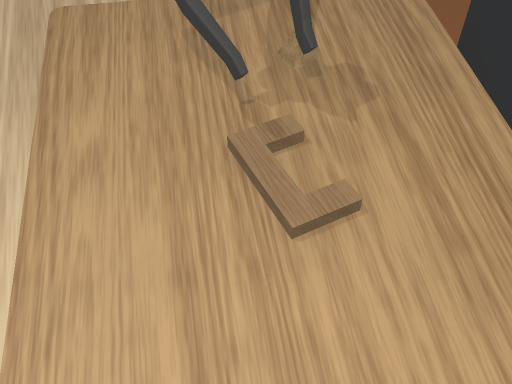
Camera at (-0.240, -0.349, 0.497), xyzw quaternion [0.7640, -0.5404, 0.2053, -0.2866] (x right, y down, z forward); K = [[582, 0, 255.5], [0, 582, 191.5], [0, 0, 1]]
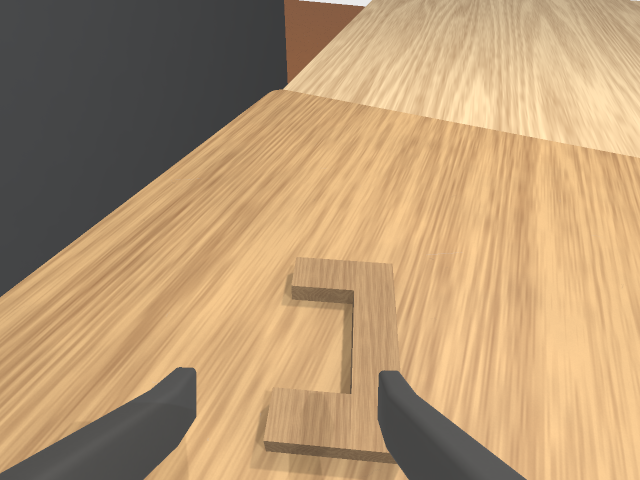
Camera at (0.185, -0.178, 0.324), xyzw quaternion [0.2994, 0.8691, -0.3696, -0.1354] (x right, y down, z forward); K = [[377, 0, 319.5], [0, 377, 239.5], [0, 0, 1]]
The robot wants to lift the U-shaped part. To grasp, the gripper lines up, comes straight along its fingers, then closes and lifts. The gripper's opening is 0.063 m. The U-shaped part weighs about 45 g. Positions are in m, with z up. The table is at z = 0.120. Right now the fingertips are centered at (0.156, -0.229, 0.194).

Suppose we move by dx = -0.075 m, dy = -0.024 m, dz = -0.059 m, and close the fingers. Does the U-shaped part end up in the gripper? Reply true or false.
true

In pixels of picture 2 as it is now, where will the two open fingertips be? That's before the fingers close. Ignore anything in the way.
(320, 329) and (428, 331)

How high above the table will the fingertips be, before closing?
0.015 m
